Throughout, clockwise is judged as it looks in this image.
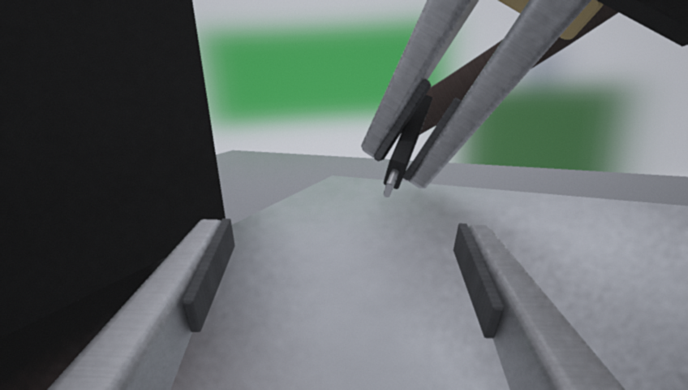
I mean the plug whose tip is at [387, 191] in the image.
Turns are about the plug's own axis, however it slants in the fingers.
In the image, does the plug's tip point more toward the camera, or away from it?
Toward
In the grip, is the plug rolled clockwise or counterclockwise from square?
Counterclockwise
